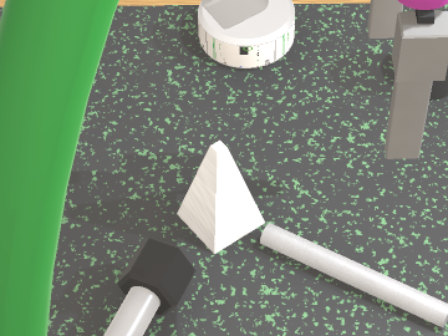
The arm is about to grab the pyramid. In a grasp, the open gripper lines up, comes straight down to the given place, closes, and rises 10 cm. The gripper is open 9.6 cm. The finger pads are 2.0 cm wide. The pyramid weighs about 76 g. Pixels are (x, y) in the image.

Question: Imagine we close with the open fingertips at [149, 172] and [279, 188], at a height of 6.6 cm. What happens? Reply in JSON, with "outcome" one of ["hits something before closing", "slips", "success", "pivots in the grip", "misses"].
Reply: {"outcome": "slips"}
